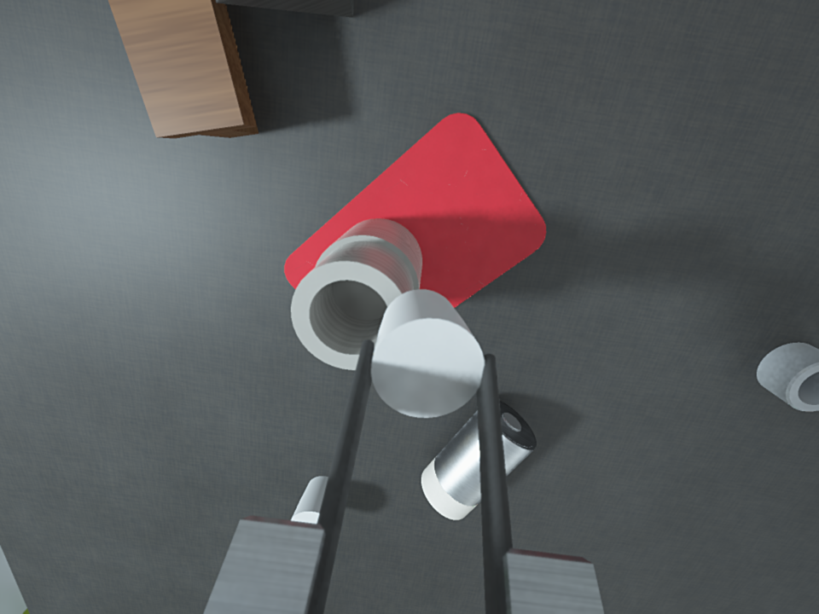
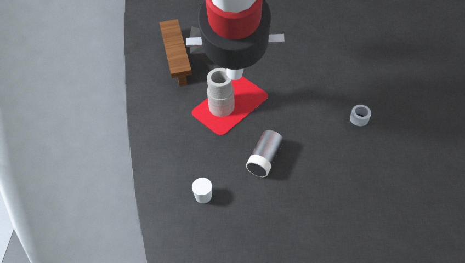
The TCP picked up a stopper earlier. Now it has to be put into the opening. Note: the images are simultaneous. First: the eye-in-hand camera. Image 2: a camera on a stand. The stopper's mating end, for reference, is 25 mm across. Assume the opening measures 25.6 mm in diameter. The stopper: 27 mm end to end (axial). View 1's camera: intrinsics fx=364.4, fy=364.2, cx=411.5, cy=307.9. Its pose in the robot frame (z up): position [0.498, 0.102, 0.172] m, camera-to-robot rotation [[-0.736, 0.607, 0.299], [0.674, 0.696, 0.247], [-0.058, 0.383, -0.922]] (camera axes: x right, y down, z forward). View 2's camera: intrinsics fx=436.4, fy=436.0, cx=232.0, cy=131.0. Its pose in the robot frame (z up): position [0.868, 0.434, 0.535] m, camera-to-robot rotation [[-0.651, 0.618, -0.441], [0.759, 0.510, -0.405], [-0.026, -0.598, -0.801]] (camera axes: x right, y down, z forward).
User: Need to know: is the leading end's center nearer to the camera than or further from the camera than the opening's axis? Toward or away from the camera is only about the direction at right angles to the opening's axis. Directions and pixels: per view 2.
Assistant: Further

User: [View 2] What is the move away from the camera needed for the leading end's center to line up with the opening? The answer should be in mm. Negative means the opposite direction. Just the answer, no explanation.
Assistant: -1.4

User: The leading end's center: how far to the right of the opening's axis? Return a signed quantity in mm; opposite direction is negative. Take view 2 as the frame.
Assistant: 22.0

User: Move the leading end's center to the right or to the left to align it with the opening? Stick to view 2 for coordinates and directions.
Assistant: Left

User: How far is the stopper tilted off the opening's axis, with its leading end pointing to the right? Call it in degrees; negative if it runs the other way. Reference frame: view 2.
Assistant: -5.9

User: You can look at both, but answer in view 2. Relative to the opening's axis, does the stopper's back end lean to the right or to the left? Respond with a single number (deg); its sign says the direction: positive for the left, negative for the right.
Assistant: -5.9
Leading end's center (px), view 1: [420, 324]
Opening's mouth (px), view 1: [349, 318]
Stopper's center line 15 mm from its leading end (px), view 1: [424, 347]
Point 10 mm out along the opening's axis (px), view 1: [342, 333]
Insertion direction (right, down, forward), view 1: [0.06, -0.38, 0.92]
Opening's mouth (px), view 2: [219, 77]
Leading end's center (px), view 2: [234, 74]
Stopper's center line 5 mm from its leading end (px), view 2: [234, 72]
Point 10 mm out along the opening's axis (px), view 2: [219, 72]
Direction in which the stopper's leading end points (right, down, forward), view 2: [-0.08, 0.63, 0.77]
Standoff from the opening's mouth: 2.3 mm
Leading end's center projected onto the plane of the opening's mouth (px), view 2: [234, 75]
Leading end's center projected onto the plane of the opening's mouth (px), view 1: [420, 321]

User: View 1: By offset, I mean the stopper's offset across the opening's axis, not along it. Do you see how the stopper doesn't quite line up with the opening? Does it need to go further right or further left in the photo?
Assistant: It needs to go further left.

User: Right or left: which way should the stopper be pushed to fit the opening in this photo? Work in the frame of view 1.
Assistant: It should be pushed to the left.
